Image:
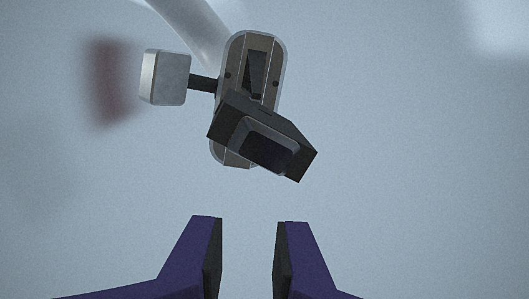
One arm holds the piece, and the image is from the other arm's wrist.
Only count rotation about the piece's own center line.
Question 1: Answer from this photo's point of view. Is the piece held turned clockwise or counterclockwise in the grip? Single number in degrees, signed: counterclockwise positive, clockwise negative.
-18.7
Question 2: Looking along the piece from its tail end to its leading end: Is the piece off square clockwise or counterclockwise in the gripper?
Counterclockwise
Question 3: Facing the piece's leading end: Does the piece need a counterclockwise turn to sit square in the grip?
Yes
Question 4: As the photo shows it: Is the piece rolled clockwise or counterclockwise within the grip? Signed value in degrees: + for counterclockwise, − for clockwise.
-18.7
